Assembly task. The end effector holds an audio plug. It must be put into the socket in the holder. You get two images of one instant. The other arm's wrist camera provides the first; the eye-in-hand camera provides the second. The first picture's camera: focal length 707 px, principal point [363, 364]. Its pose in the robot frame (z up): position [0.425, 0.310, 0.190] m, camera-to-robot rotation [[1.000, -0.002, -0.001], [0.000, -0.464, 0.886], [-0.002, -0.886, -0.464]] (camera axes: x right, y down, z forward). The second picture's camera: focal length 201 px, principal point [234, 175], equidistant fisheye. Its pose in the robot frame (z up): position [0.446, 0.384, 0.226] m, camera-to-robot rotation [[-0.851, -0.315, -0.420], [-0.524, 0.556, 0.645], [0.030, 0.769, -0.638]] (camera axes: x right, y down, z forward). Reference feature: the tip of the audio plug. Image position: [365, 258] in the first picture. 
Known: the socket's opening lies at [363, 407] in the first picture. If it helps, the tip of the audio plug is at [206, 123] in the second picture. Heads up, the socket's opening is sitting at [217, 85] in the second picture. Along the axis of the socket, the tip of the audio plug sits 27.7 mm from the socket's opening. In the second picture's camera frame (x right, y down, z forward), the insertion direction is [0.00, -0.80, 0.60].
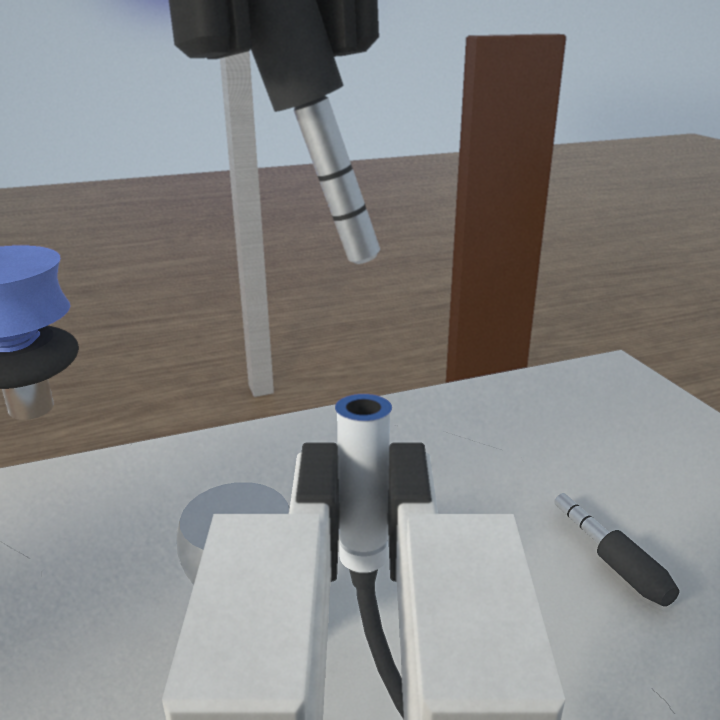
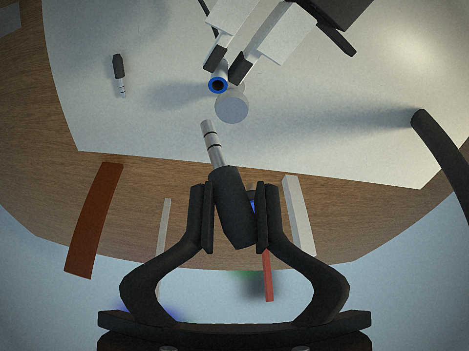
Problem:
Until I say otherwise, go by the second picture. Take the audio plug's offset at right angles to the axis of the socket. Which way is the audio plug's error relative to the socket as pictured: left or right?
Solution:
Left
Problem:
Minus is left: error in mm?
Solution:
-2.9 mm
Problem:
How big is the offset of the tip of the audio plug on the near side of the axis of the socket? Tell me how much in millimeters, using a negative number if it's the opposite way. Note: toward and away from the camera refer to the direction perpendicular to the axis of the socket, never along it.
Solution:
-6.8
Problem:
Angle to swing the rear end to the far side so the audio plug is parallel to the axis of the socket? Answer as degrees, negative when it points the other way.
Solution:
-4
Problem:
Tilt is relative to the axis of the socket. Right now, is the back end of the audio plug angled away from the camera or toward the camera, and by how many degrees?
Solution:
Away from the camera, 4 degrees
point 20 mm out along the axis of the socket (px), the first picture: [363, 310]
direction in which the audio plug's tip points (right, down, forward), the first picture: [0.32, 0.84, 0.44]
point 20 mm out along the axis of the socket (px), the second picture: [215, 103]
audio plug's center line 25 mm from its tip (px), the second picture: [219, 164]
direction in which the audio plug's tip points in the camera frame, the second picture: [-0.30, -0.83, 0.47]
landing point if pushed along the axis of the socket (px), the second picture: [211, 94]
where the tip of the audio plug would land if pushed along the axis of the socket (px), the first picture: [365, 390]
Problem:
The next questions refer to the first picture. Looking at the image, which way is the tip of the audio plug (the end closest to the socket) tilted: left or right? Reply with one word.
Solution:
right
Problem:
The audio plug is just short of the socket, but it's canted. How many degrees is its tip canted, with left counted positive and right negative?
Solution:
-19°
